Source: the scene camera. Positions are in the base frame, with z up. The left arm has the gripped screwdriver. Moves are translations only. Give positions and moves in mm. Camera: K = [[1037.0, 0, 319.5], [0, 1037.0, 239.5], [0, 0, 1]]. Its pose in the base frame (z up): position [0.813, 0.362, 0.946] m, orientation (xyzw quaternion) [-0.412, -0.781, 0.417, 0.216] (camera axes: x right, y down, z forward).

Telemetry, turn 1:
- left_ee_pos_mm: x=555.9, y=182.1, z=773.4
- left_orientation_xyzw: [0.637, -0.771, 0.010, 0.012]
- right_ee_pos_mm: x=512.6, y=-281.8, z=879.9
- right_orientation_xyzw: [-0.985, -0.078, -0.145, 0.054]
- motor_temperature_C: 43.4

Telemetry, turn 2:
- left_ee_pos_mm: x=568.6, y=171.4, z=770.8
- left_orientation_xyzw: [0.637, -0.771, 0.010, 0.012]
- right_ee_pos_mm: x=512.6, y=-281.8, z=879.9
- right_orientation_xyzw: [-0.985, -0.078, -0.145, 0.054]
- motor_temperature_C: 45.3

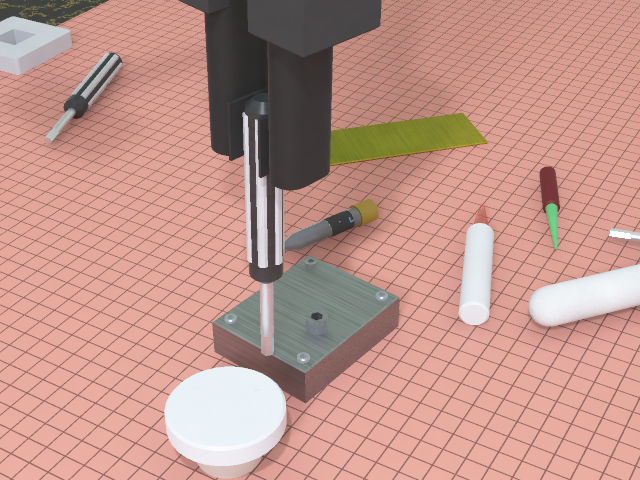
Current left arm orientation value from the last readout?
[0.637, -0.771, 0.010, 0.012]
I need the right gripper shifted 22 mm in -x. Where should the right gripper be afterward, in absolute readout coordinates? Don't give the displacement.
x=490.6, y=-281.8, z=879.9
